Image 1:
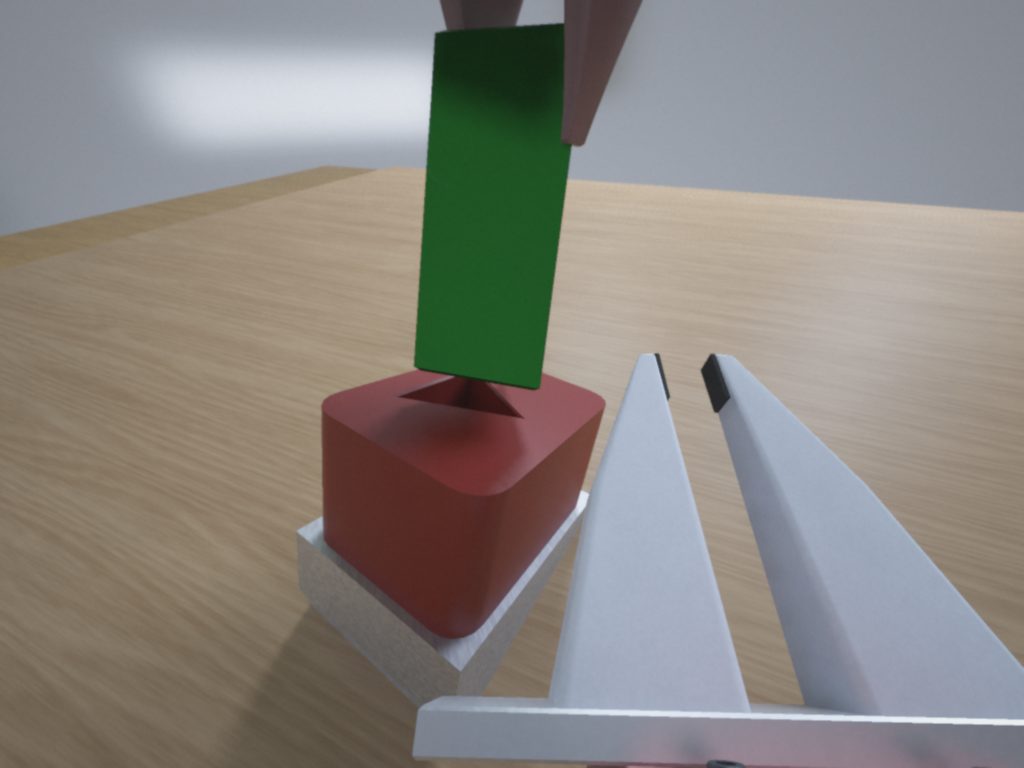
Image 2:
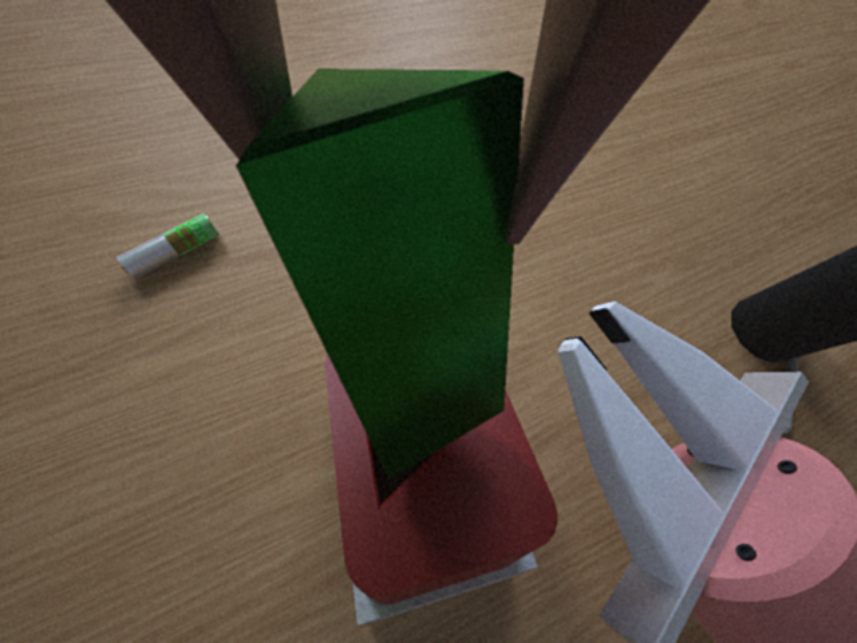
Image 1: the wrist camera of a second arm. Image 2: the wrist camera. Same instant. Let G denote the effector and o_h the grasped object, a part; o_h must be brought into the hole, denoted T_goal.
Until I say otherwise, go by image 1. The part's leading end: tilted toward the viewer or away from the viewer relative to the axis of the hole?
Toward
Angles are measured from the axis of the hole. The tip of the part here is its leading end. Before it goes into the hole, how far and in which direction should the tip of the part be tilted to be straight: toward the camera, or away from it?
10° away from the camera
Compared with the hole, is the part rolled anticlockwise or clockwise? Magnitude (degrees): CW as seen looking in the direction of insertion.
Clockwise, 15°
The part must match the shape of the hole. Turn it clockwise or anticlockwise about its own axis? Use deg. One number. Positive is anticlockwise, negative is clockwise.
15
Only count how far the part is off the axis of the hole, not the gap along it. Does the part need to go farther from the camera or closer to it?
Farther from the camera, by 5.6 mm.
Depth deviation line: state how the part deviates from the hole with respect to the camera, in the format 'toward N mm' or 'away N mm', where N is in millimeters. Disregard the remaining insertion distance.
toward 5.6 mm
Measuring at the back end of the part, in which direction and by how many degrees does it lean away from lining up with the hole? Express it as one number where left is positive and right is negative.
+3°
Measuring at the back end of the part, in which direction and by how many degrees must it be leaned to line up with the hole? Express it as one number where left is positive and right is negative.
-3°
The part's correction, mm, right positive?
-7.0 mm
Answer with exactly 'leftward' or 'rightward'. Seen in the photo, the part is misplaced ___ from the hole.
rightward
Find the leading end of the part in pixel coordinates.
[487, 374]
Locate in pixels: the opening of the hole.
[464, 391]
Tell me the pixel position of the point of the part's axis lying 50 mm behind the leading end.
[503, 219]
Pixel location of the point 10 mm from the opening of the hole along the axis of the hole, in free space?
[467, 366]
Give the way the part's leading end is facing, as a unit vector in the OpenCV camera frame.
[-0.11, 0.97, 0.20]
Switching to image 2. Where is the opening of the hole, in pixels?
[403, 432]
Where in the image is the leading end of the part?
[430, 416]
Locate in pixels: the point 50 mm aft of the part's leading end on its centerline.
[407, 308]
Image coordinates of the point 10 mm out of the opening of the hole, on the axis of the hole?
[404, 420]
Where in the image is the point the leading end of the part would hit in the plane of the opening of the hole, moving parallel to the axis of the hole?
[429, 428]
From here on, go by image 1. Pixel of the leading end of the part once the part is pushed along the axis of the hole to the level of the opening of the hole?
[483, 401]
